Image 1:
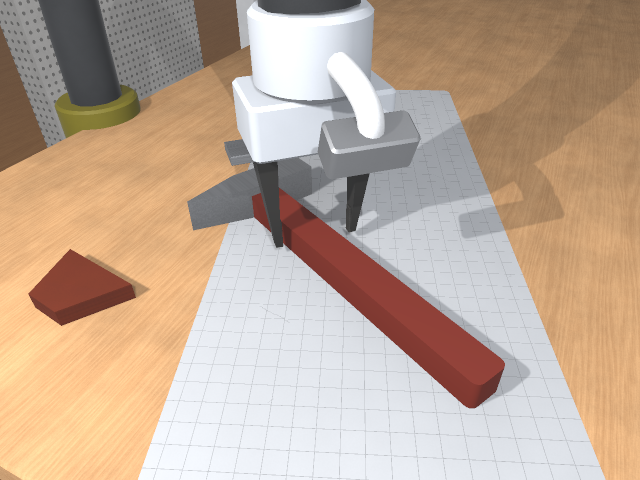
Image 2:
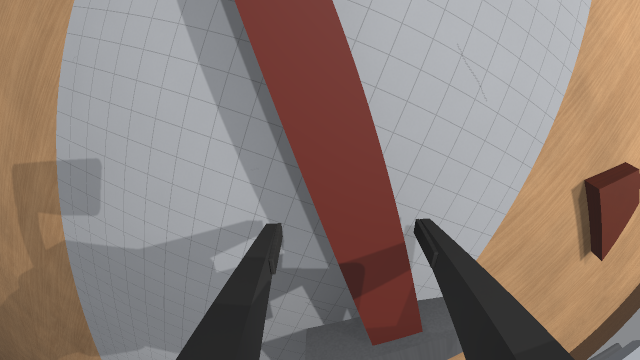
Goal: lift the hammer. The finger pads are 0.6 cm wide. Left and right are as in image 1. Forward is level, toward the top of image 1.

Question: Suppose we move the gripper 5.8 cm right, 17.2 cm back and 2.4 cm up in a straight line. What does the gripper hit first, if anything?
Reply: The hammer
